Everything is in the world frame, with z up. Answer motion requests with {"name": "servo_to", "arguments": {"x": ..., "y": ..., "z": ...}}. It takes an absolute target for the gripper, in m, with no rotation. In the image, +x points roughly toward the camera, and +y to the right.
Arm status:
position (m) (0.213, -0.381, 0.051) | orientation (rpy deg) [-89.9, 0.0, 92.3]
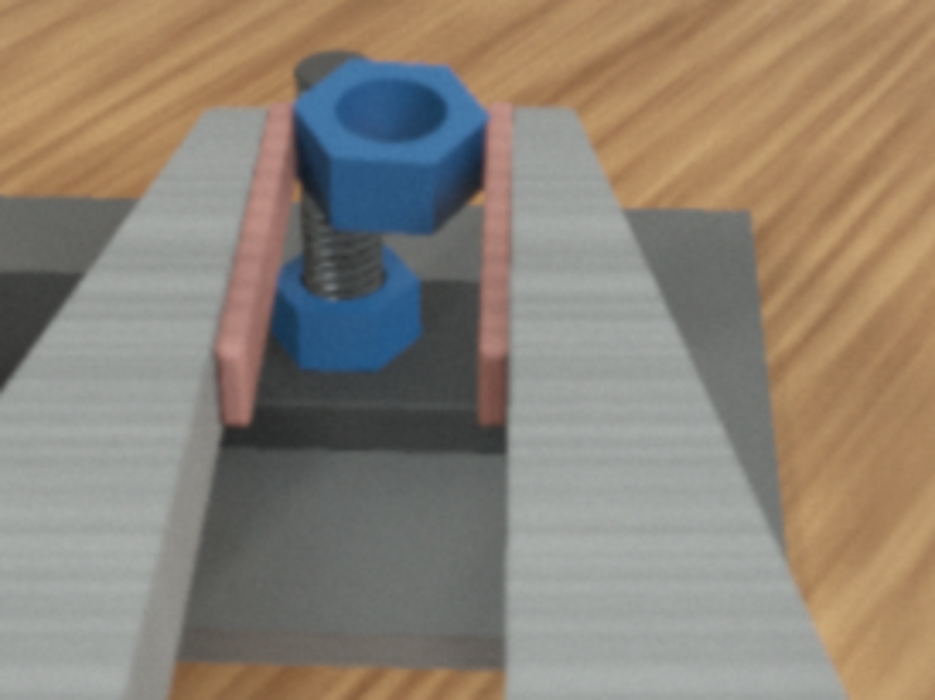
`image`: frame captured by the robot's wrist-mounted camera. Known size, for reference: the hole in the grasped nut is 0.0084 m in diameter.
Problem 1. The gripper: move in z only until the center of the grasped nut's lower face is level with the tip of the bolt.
{"name": "servo_to", "arguments": {"x": 0.213, "y": -0.381, "z": 0.042}}
